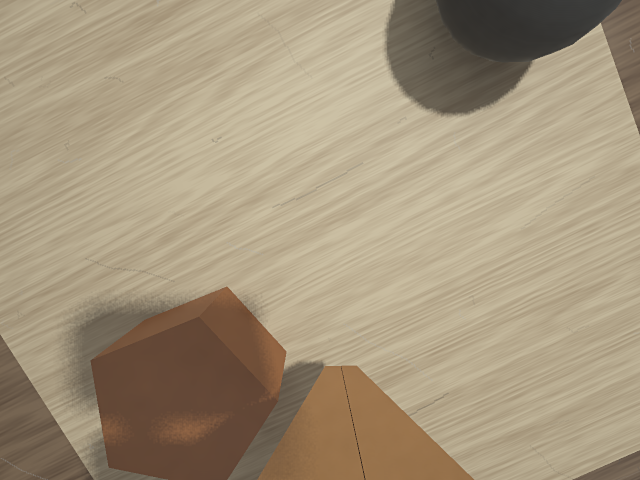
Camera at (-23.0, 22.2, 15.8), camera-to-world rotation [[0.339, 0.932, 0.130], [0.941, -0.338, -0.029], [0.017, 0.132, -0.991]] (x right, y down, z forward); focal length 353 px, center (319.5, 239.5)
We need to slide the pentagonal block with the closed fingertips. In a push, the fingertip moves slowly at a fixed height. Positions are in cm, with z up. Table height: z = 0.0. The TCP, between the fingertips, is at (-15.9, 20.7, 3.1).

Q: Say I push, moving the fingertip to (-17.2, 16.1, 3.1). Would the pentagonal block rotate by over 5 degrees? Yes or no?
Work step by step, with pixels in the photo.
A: The push goes from (340, 381) to (216, 393).
In the photo, it goes mostly left.
The center of mass is at (197, 379). Projected to the push's height, it's at (188, 395).
The push's line passes through the center of mass.
Pushing left, through the center of mass, slides it with almost no turn.
Answer: No
